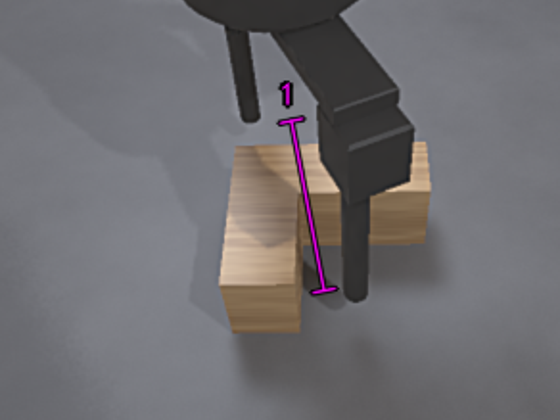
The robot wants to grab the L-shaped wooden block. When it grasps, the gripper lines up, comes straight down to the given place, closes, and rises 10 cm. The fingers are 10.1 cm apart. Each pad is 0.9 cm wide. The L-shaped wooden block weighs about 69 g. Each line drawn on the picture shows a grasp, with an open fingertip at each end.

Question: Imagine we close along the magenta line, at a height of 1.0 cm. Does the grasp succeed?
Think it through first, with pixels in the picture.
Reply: Open fingertips: (291, 120) and (324, 290)
Way in: clear.
The fingers overlap it by 2.4 cm from their tips.
Width at the pads: 2.7 cm
Once gripped, the pads press on it about 10° from head-on.
Weight: about 69 g
Center of mass: (308, 218), 1.2 cm horizontally from the middle of where it's gripped
The pads can hold that.
Answer: Yes.
